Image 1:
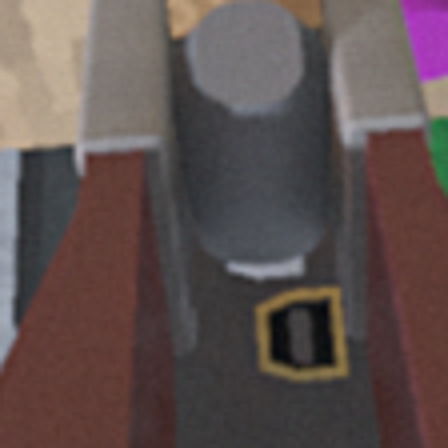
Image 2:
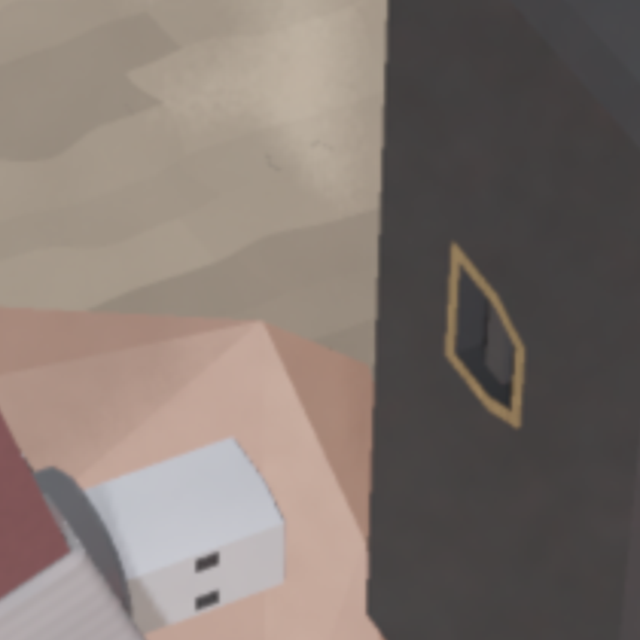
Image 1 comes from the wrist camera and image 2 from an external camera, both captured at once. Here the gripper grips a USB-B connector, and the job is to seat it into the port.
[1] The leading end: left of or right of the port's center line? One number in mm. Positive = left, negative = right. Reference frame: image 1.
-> +4
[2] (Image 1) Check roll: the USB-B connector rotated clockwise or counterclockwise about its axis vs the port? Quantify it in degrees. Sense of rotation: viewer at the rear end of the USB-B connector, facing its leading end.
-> 0 degrees
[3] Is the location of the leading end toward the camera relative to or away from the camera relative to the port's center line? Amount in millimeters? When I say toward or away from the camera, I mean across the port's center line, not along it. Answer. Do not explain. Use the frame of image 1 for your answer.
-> 4 mm away
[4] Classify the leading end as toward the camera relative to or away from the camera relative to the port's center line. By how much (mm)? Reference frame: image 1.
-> 4 mm away
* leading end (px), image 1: (262, 241)
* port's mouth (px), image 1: (301, 334)
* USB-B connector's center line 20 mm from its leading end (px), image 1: (256, 156)
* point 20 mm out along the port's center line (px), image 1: (301, 273)
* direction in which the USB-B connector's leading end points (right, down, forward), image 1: [-0.03, 0.50, 0.86]
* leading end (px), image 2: (260, 515)
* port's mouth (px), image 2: (485, 343)
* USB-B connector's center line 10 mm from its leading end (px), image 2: (121, 566)
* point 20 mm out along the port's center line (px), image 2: (214, 439)
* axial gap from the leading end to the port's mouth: 18 mm
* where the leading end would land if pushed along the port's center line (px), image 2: (509, 424)
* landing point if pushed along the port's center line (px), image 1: (267, 300)
